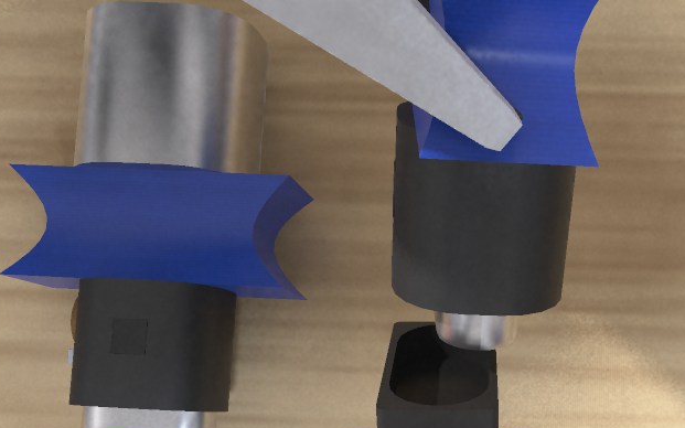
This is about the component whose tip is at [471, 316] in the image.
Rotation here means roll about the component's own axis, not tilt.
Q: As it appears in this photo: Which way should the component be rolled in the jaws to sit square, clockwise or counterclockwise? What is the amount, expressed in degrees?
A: clockwise, 5°
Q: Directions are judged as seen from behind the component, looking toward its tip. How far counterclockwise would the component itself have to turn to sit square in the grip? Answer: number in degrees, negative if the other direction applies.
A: -5
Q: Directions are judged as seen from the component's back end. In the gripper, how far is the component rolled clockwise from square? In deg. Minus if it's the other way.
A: -5
